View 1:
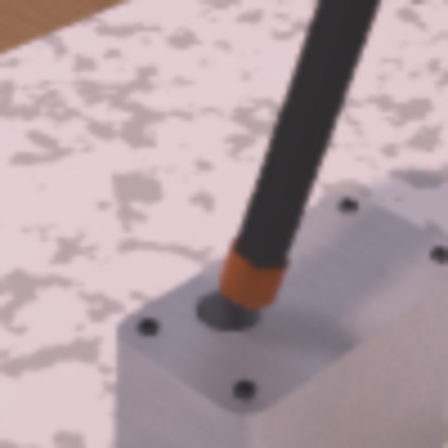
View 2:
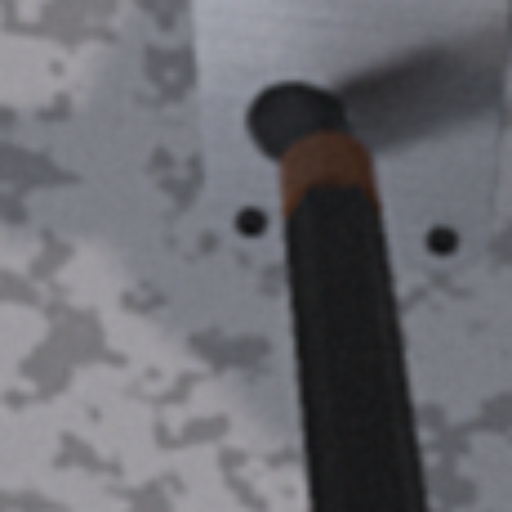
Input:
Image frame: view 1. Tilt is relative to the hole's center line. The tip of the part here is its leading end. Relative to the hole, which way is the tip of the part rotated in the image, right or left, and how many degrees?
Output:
Left, 12 degrees

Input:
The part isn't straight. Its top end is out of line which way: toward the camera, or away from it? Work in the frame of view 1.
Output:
toward

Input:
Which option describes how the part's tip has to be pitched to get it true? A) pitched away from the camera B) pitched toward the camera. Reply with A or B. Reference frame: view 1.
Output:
B

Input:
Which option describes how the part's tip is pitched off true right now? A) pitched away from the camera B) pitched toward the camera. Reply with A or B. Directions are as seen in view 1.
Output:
A

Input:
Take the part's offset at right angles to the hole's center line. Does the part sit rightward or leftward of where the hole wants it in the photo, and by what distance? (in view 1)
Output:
Rightward, 3.0 mm

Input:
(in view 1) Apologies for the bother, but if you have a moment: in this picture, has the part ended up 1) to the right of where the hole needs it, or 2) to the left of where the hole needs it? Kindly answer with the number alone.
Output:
1

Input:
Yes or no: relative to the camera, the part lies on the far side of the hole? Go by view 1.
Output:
No
